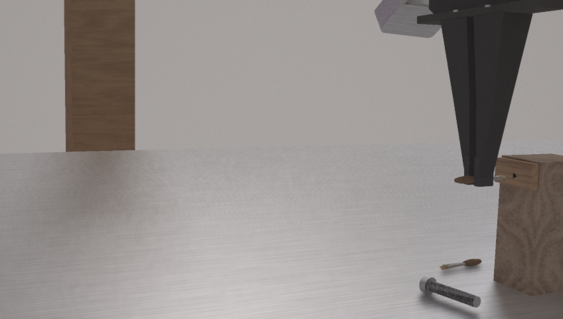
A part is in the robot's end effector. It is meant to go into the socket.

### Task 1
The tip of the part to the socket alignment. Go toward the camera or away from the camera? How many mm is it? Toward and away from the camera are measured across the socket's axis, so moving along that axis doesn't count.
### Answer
Toward, 0.2 mm

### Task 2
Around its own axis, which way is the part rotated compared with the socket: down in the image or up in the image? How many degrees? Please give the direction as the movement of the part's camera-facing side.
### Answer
Hard to tell from this view: somewhere between 28.0° up and 38.0° down. A closer look or another angle would help.

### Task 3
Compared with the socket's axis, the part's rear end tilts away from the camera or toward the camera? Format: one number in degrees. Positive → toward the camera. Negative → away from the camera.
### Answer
0.0
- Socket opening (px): (514, 175)
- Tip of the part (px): (505, 177)
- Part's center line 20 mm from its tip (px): (483, 178)
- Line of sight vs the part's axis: 48.7°
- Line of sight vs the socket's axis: 48.1°
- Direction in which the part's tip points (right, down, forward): [0.91, -0.03, 0.41]
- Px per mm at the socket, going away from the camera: 1.0
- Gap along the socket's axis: 8.6 mm
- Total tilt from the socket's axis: 0.0°
